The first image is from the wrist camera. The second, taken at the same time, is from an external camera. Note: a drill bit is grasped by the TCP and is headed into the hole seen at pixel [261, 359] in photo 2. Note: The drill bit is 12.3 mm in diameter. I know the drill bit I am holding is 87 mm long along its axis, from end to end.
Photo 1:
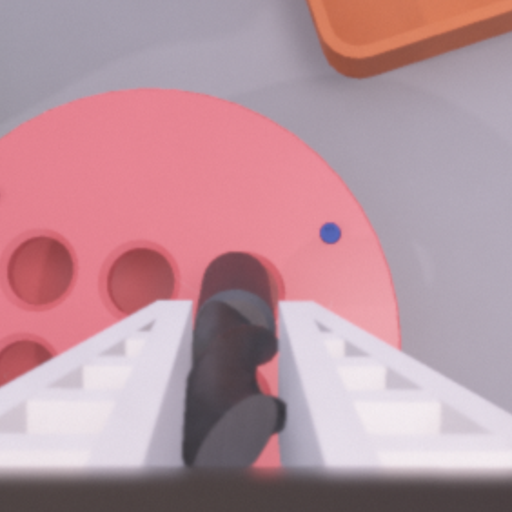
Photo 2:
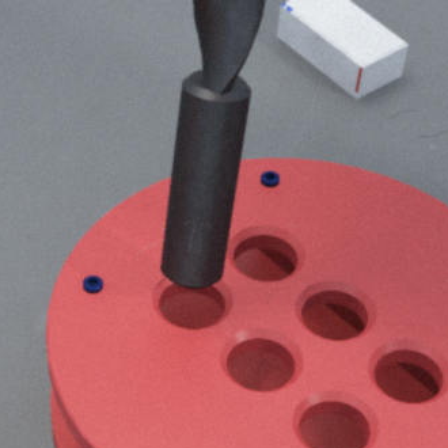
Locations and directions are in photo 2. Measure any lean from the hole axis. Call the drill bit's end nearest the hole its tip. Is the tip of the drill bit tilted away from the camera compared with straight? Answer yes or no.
no
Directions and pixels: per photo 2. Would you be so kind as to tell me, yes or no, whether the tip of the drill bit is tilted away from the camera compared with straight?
No
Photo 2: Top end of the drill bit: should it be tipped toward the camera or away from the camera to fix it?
toward
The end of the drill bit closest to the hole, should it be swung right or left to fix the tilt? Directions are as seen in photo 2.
It should be swung right.
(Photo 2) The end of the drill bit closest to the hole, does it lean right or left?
It leans left.
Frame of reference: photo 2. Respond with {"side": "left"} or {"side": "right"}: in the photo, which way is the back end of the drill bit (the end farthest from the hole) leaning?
{"side": "right"}
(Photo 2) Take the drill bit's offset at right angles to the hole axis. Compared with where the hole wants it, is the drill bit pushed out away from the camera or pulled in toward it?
Pushed out
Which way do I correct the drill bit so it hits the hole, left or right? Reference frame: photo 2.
right
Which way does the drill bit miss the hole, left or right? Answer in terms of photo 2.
left
